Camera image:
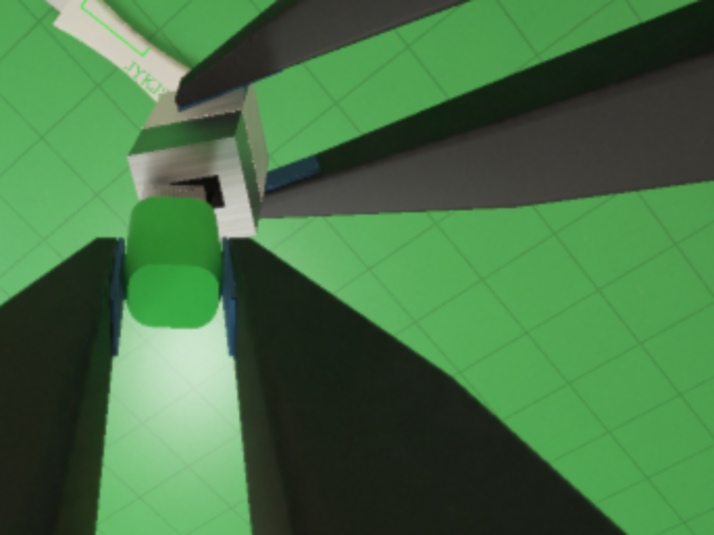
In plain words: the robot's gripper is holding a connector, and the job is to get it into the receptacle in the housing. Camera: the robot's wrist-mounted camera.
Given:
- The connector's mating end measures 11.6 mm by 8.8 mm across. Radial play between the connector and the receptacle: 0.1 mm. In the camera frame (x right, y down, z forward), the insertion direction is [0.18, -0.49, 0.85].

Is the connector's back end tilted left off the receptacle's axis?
no
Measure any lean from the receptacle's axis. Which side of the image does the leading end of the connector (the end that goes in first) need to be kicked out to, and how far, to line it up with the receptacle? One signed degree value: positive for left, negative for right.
-7.0°
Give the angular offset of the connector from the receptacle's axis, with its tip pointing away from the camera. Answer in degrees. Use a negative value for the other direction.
7.2
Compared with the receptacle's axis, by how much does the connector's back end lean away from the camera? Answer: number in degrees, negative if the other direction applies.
-7.2
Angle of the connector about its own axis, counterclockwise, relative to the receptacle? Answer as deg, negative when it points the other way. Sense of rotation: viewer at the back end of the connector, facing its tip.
-16.6
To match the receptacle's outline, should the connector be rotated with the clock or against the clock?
against
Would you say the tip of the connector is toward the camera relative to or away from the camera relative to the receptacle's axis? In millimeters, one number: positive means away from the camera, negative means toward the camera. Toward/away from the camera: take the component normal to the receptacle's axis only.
1.8
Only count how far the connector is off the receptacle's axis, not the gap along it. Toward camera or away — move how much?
1.8 mm toward the camera.
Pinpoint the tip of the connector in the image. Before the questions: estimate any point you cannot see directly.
[173, 200]
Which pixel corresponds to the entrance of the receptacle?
[192, 196]
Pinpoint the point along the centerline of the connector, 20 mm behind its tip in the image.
[173, 238]
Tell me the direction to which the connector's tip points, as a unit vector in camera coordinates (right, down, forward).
[0.02, -0.42, 0.91]
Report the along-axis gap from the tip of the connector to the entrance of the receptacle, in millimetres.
1.3
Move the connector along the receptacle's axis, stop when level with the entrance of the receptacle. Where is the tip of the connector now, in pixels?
[174, 198]
